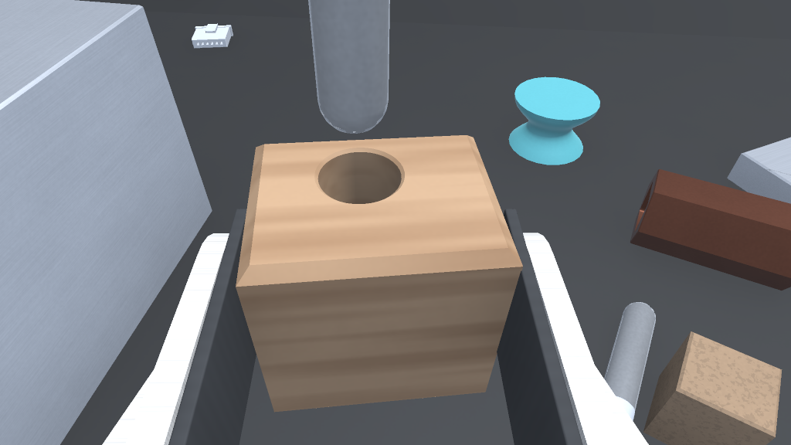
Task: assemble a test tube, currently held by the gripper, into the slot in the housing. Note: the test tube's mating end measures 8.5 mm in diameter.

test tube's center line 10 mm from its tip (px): [351, 51]

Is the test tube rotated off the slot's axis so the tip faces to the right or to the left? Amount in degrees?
0°
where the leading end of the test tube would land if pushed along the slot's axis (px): [356, 186]
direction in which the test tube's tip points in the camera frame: [-0.02, 0.72, 0.70]

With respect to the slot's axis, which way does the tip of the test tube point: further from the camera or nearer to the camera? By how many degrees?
0°
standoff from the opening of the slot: 10 mm
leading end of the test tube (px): [354, 127]

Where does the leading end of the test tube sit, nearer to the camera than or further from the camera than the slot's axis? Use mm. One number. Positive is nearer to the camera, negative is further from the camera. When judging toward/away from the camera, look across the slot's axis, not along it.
+3

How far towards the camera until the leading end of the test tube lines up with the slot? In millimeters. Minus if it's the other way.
-3
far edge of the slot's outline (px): [358, 149]
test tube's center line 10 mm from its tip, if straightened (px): [351, 51]
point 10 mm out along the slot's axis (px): [357, 113]

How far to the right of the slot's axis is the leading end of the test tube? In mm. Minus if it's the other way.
-1
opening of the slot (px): [359, 174]
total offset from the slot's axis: 3 mm
